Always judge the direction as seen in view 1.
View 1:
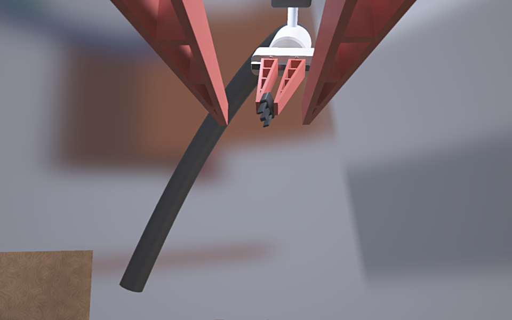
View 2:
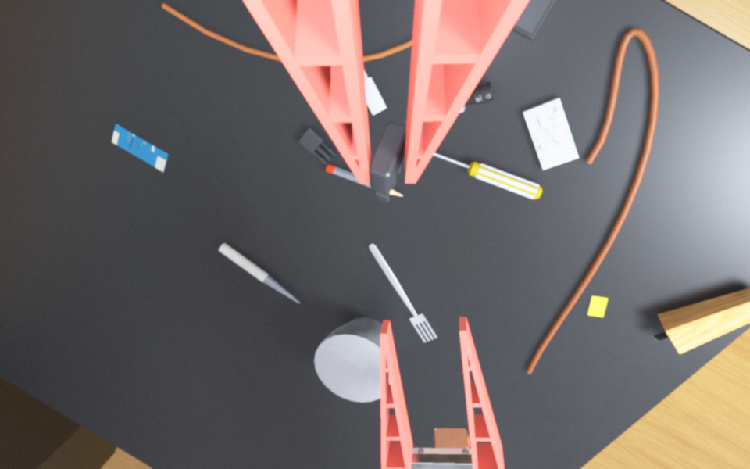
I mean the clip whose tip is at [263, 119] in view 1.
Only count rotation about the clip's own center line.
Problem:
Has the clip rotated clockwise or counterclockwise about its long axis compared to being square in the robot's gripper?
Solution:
counterclockwise
